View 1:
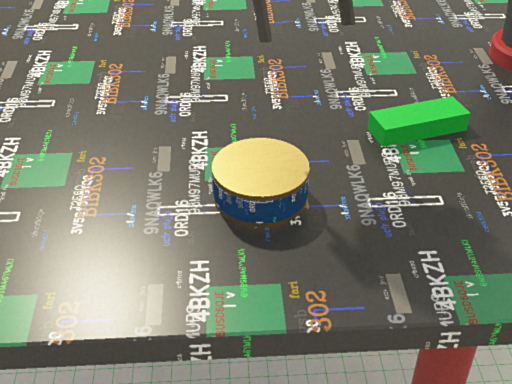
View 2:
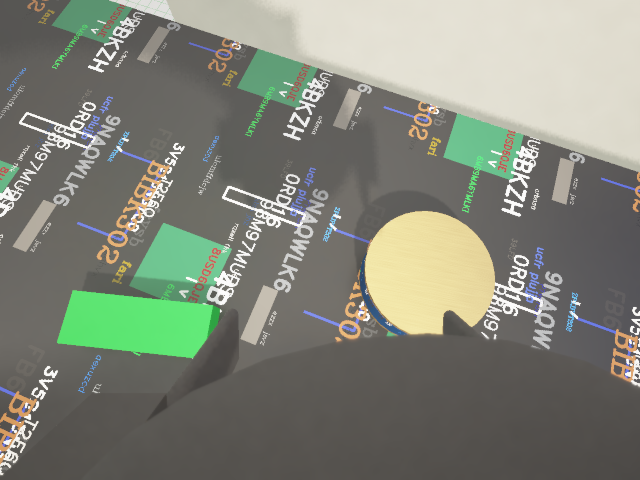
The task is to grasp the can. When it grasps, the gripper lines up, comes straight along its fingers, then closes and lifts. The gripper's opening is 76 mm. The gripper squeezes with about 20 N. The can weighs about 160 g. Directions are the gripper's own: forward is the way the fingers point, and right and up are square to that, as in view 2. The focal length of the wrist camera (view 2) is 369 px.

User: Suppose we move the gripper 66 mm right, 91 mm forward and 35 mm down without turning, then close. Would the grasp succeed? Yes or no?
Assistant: No

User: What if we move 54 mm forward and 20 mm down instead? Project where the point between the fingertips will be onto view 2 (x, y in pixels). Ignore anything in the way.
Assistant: [333, 331]

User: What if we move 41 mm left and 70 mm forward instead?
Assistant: [259, 286]
